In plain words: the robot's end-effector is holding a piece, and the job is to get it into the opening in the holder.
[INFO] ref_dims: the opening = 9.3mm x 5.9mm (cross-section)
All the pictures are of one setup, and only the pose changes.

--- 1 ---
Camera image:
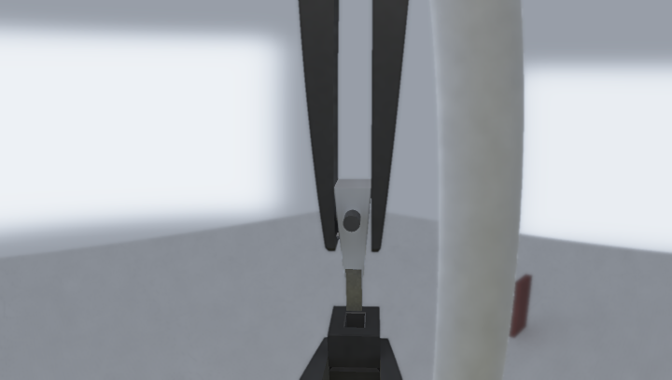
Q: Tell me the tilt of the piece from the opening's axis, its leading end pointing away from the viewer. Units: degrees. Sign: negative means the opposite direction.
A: 0

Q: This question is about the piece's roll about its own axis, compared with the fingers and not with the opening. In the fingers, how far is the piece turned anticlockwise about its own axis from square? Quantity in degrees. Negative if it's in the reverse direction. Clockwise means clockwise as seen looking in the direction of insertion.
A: 0

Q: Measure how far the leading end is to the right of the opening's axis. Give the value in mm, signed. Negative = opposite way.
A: 0.0

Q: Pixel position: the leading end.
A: (354,305)

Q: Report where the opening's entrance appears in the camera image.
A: (355,319)

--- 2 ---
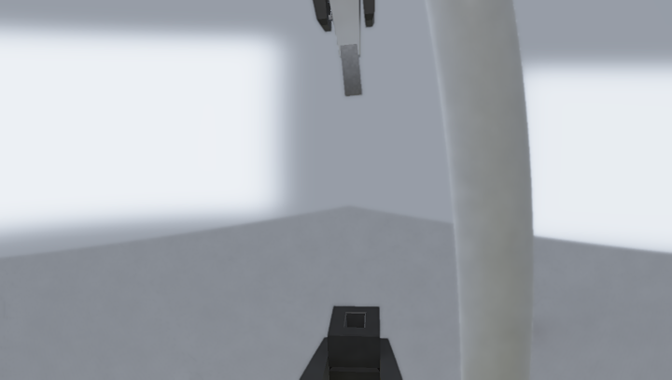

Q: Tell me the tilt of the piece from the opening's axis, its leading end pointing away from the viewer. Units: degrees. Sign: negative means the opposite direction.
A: -1

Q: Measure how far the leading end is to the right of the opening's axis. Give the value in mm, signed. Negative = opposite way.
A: 0.1

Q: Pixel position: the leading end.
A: (354,95)

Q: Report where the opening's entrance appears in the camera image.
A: (355,319)
